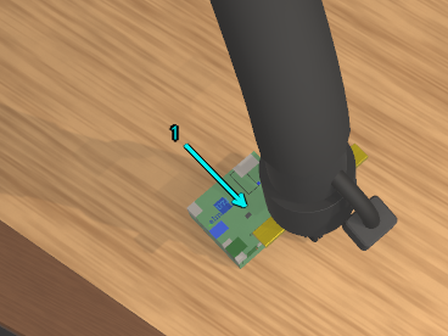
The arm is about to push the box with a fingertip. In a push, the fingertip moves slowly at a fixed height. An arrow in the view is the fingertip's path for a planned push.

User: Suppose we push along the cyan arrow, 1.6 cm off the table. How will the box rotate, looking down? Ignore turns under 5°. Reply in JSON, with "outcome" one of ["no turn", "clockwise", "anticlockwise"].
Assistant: {"outcome": "no turn"}
